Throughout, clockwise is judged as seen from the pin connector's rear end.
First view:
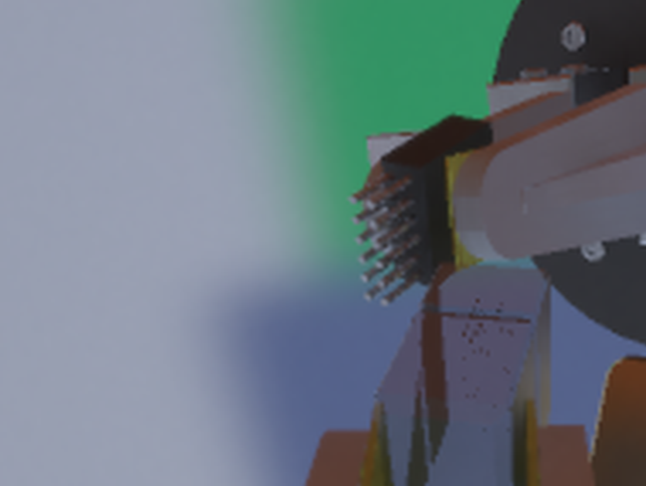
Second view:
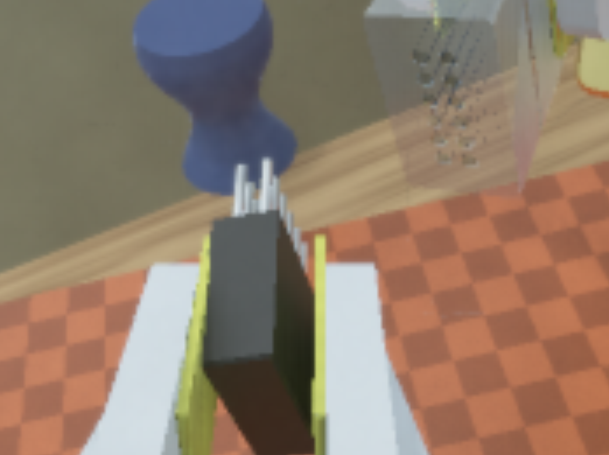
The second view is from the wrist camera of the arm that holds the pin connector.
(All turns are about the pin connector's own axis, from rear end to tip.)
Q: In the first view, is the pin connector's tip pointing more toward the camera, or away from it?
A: Toward

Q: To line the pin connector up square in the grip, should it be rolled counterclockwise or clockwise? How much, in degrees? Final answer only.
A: 14° clockwise
